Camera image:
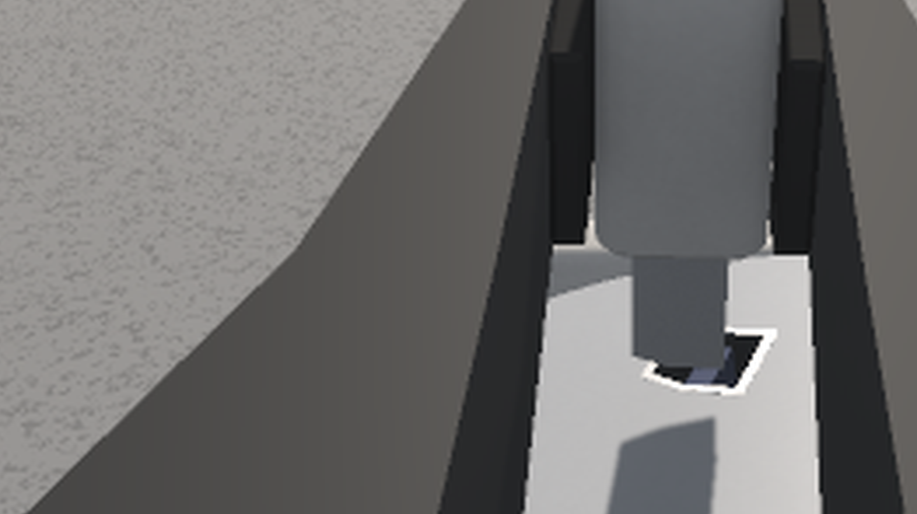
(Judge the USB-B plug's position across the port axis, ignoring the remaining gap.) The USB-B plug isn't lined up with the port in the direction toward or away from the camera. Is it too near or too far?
Too near
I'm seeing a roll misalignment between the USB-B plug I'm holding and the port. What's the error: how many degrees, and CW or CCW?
18° CCW
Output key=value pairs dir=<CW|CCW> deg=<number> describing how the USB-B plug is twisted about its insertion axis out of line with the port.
dir=CCW deg=18
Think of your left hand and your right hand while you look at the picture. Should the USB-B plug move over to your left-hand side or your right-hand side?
It should move over to the right-hand side.
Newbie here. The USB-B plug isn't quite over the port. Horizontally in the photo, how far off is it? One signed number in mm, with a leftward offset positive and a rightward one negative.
+2 mm
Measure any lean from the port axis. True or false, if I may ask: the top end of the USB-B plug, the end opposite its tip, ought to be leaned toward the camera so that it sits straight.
False
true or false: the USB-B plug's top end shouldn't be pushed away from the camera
false
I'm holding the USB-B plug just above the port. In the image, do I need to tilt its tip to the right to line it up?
Yes
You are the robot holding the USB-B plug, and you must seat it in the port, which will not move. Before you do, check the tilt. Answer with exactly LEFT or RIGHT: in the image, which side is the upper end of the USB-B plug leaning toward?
RIGHT
